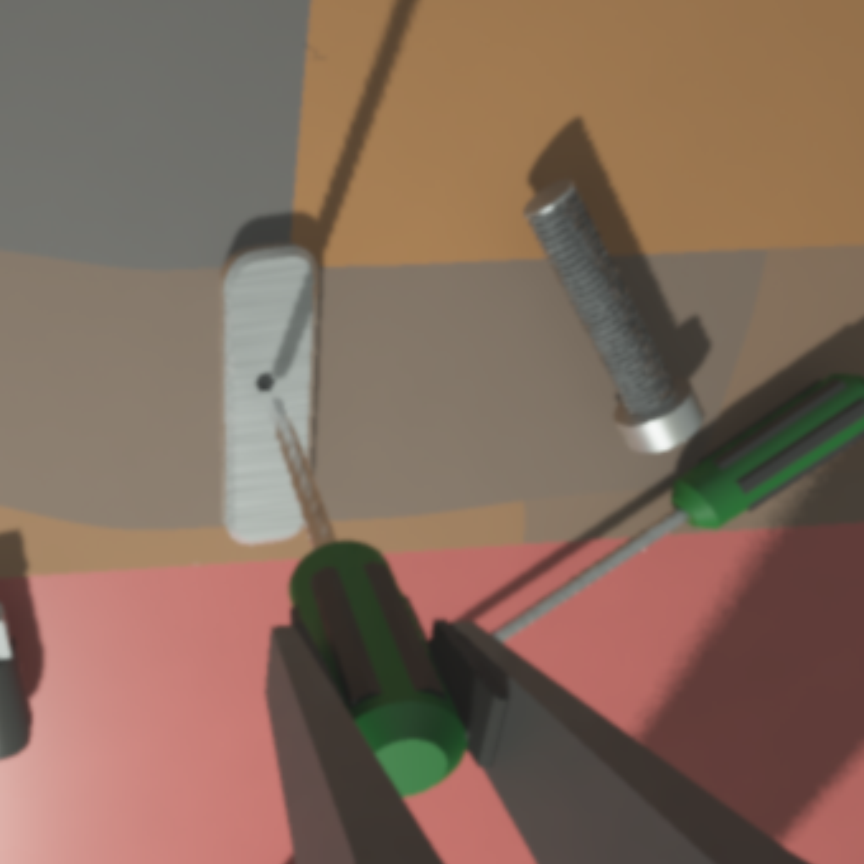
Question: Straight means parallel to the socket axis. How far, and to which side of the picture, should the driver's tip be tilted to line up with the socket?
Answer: 7° to the left
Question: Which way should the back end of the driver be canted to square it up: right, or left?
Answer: It should be canted right.
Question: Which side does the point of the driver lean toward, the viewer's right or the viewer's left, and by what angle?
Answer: The viewer's right, 7°
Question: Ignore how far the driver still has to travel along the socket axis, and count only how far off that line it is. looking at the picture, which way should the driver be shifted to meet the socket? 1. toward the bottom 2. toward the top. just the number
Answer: 2
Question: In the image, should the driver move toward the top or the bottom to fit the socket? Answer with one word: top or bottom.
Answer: top
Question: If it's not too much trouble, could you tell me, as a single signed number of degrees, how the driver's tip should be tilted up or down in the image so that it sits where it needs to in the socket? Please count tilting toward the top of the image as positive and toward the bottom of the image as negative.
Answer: -5°
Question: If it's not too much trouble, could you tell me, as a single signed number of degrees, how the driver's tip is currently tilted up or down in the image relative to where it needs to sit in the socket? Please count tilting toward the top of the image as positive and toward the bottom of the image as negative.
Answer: +5°
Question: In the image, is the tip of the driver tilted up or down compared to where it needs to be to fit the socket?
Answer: up
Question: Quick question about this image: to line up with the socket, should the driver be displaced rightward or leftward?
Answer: It should be displaced leftward.
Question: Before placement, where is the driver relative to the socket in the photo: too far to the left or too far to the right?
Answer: It's too far to the right.
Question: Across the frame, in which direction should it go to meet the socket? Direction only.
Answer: left
